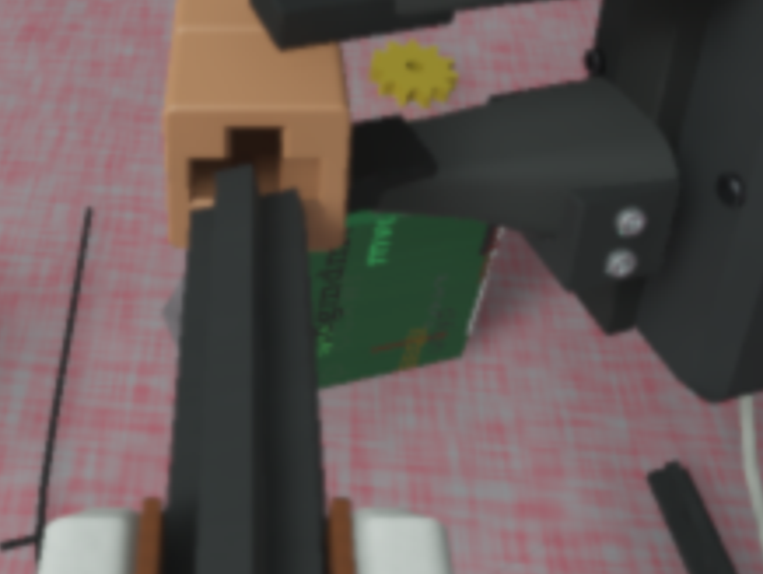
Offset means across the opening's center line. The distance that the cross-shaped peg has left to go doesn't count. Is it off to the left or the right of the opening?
left
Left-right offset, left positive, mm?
1 mm
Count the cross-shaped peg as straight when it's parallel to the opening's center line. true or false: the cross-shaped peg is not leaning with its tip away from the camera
false
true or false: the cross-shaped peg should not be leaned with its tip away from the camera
true
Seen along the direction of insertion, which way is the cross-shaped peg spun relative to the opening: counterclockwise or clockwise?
It's spun counterclockwise.
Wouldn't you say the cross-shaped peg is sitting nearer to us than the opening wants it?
No
